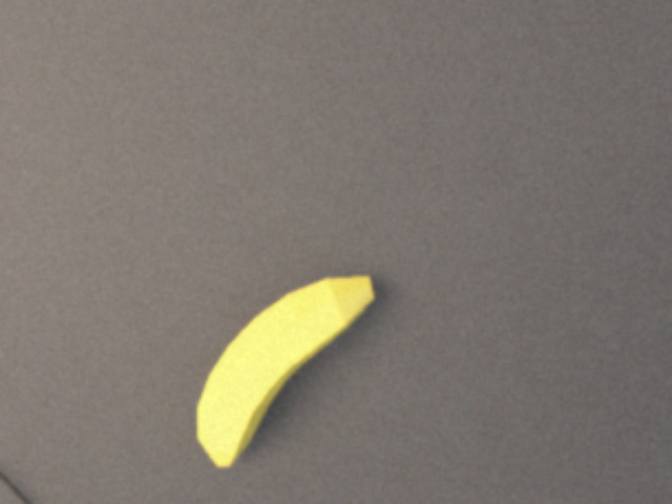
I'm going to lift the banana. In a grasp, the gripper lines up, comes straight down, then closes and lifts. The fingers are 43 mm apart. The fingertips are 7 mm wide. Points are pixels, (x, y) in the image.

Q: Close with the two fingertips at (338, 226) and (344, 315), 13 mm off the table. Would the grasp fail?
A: Yes.
